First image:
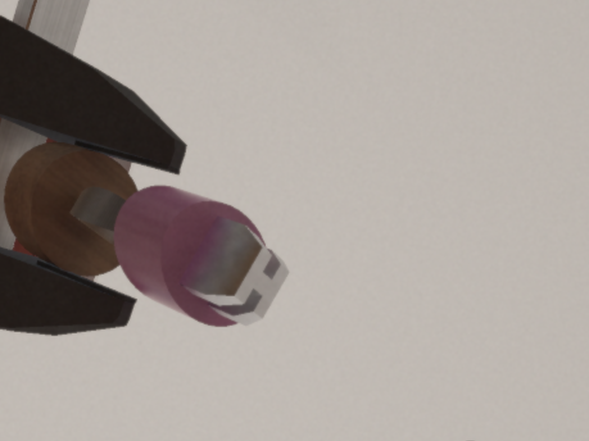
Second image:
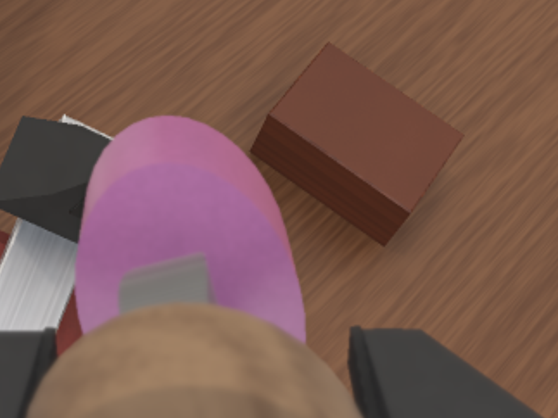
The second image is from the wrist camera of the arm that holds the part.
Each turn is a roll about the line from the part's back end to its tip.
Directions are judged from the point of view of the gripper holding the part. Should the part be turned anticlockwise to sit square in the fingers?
No
